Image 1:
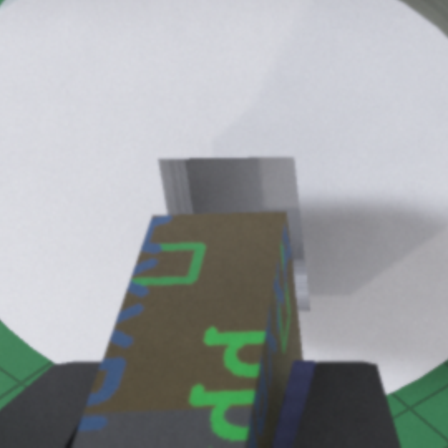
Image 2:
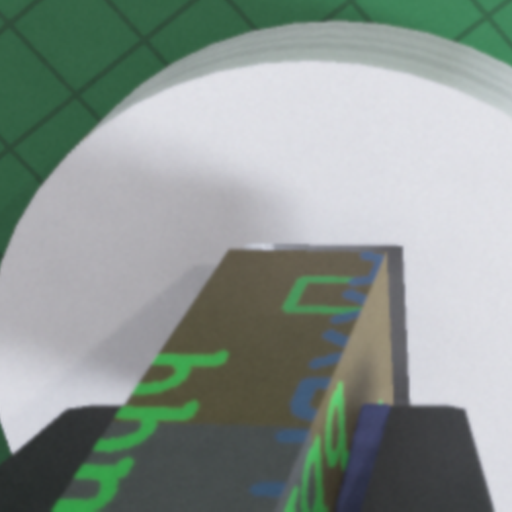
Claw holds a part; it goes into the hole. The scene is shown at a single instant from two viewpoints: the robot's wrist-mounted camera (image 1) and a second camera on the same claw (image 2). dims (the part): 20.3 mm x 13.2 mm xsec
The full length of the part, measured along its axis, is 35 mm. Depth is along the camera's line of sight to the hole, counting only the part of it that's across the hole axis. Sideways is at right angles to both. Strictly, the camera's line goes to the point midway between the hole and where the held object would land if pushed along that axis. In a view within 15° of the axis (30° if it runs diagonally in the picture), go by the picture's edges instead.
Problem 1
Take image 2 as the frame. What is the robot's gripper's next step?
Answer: Move the part 0.0010 m right and 0.0023 m away from the camera. Then slide it straight in.
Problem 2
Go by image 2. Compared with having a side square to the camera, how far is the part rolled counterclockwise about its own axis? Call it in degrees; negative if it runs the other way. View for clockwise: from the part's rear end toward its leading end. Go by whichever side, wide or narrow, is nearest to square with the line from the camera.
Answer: 25
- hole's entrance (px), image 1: (237, 237)
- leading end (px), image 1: (231, 289)
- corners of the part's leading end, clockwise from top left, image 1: (152, 214), (287, 210), (303, 358), (179, 362)
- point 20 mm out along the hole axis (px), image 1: (196, 384)
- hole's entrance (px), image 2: (330, 350)
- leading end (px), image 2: (314, 358)
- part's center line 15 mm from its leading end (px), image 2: (262, 469)
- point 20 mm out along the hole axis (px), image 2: (271, 498)
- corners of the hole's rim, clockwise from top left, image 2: (244, 243), (403, 245), (412, 453), (260, 451)
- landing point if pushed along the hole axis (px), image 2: (328, 325)
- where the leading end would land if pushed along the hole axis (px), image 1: (240, 256)
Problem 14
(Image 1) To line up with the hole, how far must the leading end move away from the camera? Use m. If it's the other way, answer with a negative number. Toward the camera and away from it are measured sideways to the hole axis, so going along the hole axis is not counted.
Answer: -0.0024
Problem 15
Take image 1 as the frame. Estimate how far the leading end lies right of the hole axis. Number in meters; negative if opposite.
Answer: 0.0008
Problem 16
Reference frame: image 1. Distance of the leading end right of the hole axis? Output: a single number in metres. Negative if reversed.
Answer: 0.0008
